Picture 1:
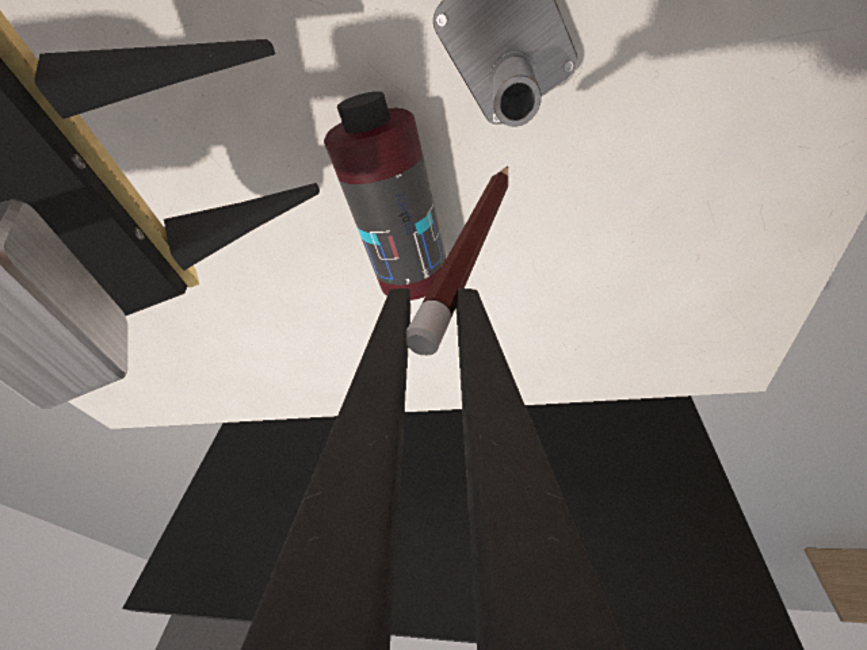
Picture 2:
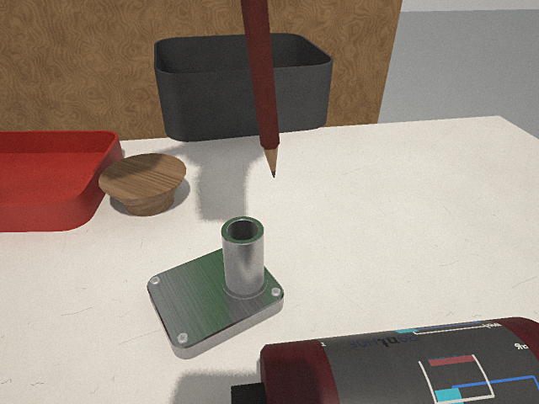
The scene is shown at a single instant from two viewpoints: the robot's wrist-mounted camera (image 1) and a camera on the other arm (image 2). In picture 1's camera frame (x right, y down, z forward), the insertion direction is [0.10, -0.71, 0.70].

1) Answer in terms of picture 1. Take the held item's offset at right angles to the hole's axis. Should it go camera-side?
Yes.
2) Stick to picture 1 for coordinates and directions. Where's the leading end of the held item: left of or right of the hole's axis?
Left
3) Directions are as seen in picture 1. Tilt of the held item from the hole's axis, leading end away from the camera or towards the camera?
Away
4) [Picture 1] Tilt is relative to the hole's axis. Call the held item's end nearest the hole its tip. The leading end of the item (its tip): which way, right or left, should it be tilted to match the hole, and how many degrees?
Left, 10°
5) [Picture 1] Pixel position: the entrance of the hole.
(517, 102)
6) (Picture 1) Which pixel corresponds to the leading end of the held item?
(507, 166)
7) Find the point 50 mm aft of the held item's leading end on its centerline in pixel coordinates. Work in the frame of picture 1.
(483, 214)
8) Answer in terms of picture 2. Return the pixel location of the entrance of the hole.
(242, 229)
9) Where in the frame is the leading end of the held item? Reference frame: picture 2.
(274, 177)
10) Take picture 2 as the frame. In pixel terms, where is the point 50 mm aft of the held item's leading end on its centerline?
(261, 66)
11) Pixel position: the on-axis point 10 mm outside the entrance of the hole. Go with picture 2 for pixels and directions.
(241, 213)
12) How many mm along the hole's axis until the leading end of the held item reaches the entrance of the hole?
33.9 mm
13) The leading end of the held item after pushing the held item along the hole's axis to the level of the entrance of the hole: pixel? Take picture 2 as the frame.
(272, 236)
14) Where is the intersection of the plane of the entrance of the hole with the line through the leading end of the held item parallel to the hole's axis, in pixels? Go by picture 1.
(504, 137)
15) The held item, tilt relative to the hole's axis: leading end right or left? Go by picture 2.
Right
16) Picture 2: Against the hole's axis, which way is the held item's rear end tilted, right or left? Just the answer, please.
Left
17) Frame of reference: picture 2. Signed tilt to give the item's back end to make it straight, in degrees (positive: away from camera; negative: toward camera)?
+11°
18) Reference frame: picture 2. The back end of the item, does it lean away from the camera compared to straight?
No
